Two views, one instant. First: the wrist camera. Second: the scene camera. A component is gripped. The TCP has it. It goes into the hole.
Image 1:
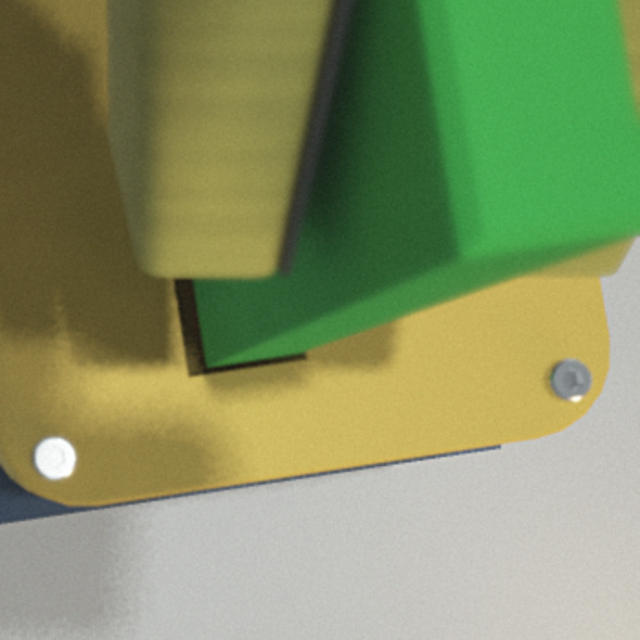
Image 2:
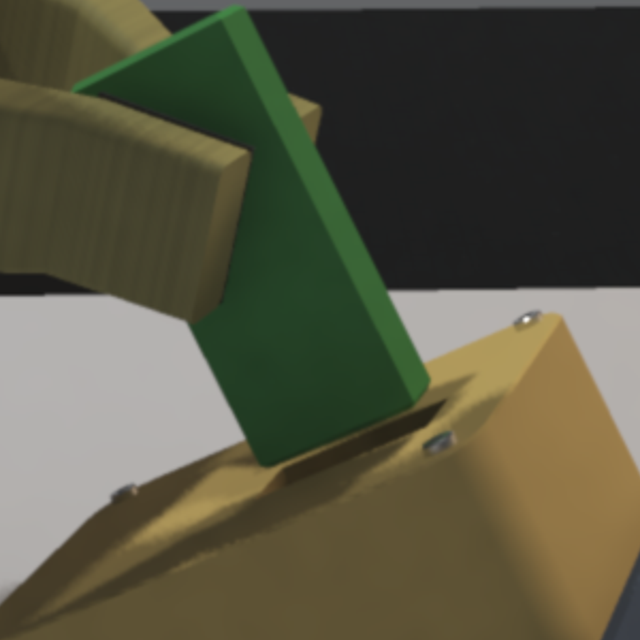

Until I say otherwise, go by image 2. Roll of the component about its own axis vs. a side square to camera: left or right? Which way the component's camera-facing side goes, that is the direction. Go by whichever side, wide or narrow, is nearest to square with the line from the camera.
Left
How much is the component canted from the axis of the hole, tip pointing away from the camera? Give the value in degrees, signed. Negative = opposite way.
0
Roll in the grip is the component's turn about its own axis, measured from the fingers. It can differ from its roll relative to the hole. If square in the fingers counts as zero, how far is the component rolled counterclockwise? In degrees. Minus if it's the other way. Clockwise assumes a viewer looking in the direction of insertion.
+9
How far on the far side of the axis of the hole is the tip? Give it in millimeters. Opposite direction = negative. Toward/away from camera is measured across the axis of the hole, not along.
-0.5
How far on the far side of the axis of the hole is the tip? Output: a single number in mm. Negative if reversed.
-0.5
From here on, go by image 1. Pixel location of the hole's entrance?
[228, 244]
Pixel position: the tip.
[233, 247]
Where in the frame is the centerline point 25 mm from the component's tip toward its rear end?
[315, 178]
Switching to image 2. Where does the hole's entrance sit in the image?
[352, 448]
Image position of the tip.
[348, 429]
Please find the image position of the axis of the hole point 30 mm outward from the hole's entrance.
[248, 243]
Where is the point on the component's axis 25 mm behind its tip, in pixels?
[262, 258]
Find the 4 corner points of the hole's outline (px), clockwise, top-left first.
[282, 467], [449, 397], [427, 427], [254, 499]
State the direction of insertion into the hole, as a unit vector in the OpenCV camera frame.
[0.45, 0.89, 0.10]
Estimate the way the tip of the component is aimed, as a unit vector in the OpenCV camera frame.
[0.45, 0.89, 0.10]
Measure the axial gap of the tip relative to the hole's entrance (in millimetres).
2.5
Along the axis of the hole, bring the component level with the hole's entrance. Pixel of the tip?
[357, 446]
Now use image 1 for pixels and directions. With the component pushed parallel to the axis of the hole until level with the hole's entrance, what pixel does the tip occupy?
[227, 252]
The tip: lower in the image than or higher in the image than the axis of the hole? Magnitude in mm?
0.8 mm lower
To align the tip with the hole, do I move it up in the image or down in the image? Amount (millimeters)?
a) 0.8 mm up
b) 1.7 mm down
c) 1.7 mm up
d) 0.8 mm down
a
